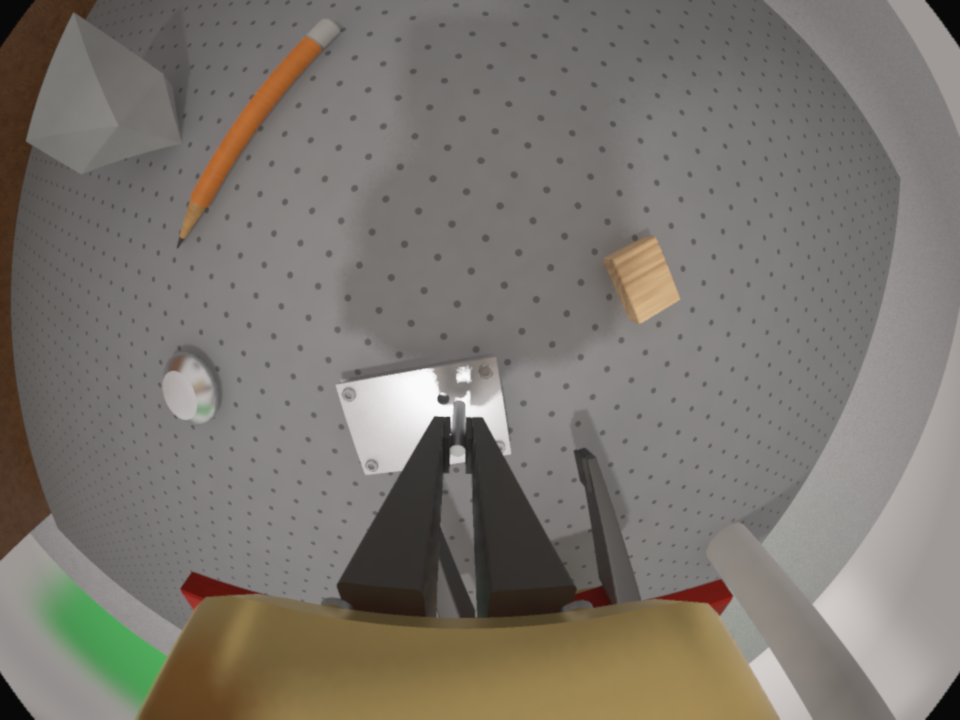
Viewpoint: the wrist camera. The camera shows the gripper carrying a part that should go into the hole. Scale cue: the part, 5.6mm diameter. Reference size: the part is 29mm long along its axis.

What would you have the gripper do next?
Tilt the part's back end 11° nearer to the camera, pivoting on its tip. Move the part 7 mm to the left and 1 mm further from the camera. Then guide it straight in.
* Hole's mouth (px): x=443, y=399
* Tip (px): x=459, y=405
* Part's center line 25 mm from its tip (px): x=457, y=443
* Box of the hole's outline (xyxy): [436, 392, 449, 405]
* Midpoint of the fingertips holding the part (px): x=458, y=433
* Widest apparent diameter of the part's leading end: 13 px
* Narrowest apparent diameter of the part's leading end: 11 px
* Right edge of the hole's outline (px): x=449, y=399
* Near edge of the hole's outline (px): x=443, y=392
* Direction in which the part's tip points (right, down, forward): [-0.02, -0.46, 0.89]
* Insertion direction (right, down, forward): [-0.05, -0.27, 0.96]
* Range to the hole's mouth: 16.0 cm
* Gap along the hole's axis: 8 mm
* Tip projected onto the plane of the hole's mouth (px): x=459, y=398
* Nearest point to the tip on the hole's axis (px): x=442, y=406
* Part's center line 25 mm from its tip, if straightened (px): x=459, y=432
